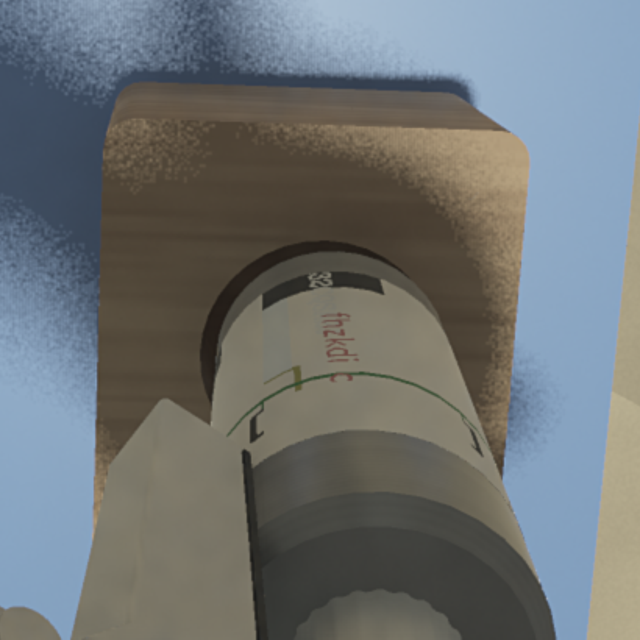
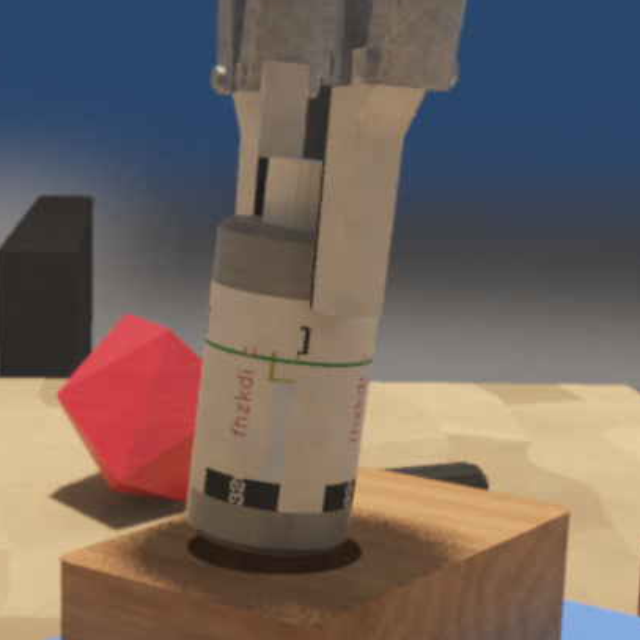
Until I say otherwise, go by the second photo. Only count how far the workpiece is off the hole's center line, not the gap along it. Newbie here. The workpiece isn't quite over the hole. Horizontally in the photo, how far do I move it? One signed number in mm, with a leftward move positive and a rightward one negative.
-1.9 mm
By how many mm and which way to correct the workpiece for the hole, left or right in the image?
1.9 mm right
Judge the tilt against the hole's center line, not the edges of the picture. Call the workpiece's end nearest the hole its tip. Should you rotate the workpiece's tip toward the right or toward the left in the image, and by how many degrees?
Toward the right, 5°
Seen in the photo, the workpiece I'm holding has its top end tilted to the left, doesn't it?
No
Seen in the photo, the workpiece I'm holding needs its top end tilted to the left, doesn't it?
Yes
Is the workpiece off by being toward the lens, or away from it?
Toward the lens, 0.6 mm.
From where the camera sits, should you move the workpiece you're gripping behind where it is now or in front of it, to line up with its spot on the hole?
Behind
